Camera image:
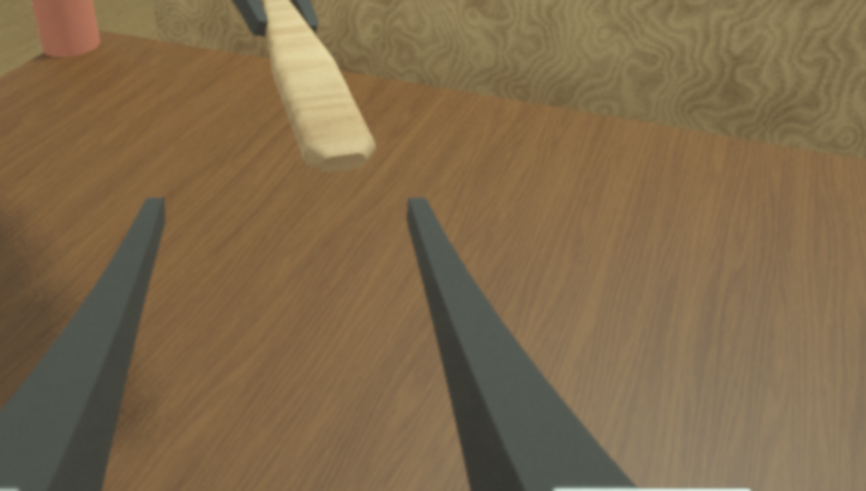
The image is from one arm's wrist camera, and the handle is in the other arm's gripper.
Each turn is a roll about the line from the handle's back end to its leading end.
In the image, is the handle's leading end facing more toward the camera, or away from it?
Toward
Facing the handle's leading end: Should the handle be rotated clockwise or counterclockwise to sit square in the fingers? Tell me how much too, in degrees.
13.6° clockwise
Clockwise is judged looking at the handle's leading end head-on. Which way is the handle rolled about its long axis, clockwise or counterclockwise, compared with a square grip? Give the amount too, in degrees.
13.6° counterclockwise
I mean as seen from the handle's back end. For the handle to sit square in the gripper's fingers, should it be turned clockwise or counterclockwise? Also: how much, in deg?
13.6° counterclockwise
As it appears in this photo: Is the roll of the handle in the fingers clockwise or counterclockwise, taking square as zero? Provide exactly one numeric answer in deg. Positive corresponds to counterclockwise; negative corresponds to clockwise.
+13.6
